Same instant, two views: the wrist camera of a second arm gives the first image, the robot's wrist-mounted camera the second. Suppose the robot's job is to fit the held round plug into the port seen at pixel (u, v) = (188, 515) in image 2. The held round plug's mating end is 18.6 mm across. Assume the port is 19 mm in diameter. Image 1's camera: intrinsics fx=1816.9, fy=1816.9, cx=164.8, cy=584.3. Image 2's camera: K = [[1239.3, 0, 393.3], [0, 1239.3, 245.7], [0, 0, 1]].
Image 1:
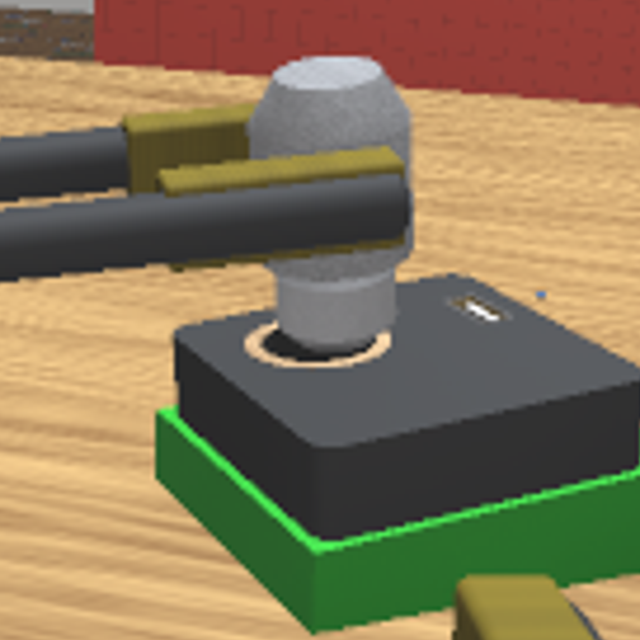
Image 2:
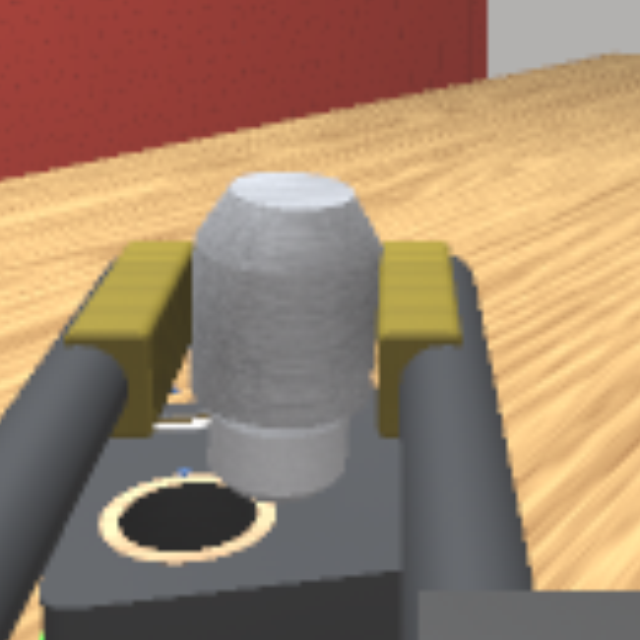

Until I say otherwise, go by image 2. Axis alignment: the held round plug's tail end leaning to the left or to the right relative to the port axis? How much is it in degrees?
4° right
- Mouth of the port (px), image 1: (317, 341)
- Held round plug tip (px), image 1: (336, 333)
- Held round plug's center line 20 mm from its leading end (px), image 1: (332, 212)
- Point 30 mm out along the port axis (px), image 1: (313, 160)
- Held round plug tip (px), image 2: (275, 478)
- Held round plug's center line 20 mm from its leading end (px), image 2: (283, 344)
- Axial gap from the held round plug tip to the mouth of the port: 6 mm
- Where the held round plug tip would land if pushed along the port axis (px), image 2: (276, 514)
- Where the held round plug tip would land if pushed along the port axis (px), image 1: (337, 366)

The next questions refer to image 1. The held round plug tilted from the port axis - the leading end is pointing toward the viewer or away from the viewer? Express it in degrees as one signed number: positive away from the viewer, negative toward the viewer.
5

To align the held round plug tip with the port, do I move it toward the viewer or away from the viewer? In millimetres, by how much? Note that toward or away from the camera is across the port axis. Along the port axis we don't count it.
12 mm away
